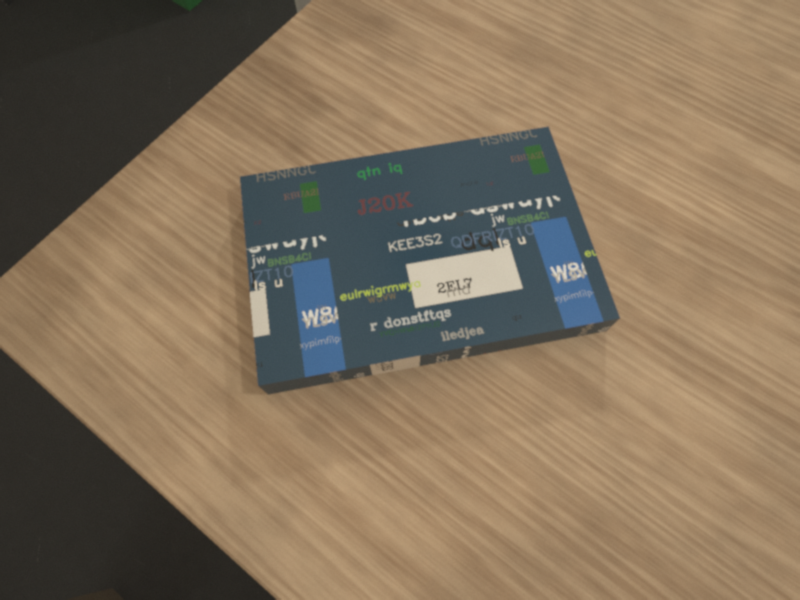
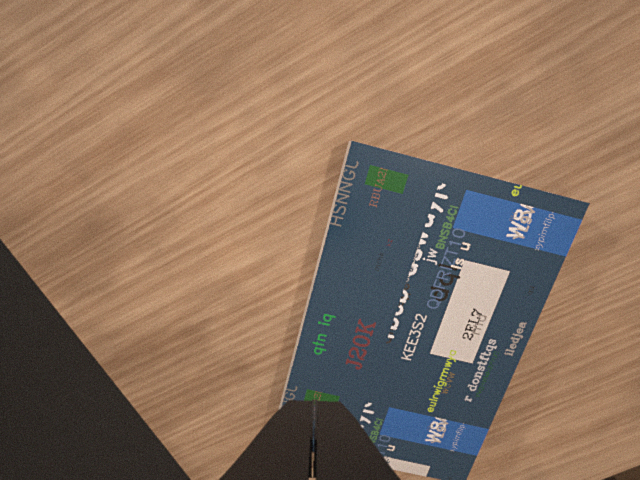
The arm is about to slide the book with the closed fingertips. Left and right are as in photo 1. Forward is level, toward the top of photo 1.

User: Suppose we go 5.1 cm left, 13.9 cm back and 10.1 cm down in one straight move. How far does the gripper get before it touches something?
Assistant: All the way
